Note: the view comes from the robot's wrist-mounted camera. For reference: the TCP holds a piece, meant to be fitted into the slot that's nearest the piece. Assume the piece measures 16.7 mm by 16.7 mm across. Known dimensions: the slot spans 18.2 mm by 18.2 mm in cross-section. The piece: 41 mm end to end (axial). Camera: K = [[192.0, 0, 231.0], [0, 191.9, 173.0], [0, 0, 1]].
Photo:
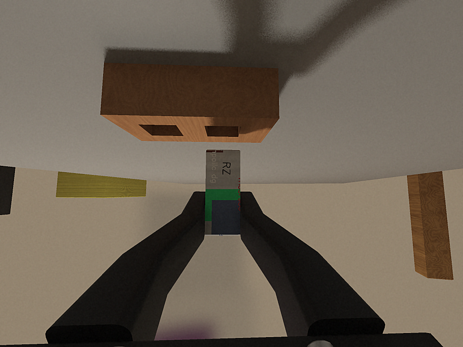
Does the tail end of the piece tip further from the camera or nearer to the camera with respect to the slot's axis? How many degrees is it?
0°
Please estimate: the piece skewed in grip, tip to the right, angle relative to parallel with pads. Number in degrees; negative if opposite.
0
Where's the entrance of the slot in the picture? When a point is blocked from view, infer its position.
[222, 131]
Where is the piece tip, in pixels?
[223, 153]
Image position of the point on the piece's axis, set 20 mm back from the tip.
[222, 190]
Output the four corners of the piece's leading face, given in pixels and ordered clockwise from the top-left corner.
[207, 149], [239, 149], [236, 155], [209, 155]
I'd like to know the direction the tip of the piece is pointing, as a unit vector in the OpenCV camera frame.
[0.00, -1.00, 0.10]
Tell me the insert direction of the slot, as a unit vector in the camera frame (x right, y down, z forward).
[0.00, -1.00, 0.10]
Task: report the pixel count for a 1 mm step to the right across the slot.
1.8
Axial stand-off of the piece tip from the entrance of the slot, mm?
11.8 mm
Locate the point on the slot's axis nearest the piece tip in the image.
[222, 153]
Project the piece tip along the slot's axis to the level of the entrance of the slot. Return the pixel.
[223, 131]
